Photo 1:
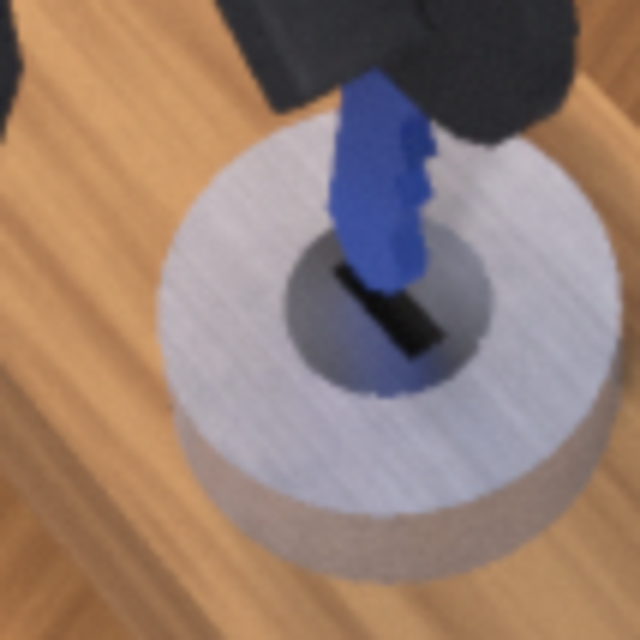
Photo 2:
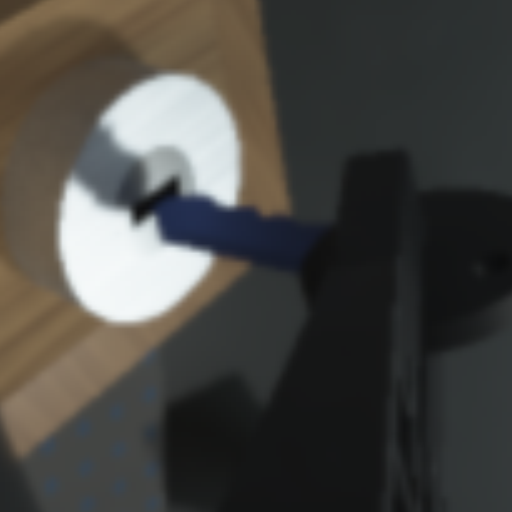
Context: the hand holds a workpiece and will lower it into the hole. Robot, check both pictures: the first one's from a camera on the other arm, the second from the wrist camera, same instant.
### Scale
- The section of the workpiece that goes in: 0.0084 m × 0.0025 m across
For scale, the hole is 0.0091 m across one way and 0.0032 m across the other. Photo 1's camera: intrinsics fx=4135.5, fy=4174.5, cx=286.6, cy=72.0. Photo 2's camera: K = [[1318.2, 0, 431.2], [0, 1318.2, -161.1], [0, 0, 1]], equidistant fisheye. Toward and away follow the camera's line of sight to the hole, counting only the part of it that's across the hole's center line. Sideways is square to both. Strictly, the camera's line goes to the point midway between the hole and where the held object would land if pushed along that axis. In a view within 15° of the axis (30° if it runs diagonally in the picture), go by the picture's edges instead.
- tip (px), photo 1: x=374, y=267
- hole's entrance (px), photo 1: x=388, y=303
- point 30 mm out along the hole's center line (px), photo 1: x=368, y=70
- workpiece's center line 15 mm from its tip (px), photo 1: x=392, y=145
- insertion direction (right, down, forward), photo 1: [0.06, 0.53, 0.85]
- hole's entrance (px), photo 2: x=155, y=200
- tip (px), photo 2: x=162, y=212
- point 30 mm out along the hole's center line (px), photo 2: x=354, y=274
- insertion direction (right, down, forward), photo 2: [-0.84, -0.12, 0.52]
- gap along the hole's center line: 0.0027 m
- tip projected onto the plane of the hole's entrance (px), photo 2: x=147, y=206
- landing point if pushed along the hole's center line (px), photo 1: x=375, y=286
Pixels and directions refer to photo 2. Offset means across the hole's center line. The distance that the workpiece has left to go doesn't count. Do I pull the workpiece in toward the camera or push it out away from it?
Push it out away from the camera, 1.2 mm.
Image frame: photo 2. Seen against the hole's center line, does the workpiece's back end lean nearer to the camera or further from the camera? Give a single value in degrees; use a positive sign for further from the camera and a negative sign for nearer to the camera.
-4
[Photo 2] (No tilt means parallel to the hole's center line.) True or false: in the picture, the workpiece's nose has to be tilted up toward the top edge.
True
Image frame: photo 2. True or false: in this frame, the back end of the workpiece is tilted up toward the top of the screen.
True
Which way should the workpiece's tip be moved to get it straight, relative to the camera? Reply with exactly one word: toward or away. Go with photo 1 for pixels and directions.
away
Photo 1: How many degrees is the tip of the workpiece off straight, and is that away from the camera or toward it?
2°, toward the camera
